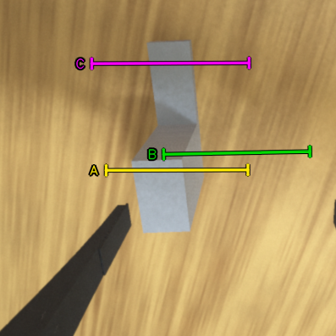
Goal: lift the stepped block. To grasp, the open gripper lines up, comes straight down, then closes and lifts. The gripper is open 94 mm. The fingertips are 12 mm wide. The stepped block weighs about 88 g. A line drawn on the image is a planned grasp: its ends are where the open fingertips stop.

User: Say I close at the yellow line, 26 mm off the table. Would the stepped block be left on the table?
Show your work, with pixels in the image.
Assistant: Open fingertips: (106, 170) and (247, 169)
Way in: clear.
The fingers overlap it by 45 mm from their tips.
Width at the pads: 26 mm
Once gripped, the pads press on it head-on.
Weight: about 88 g
Center of mass: (173, 158), 11 mm horizontally from the middle of where it's gripped
The pads can hold that.
Answer: No
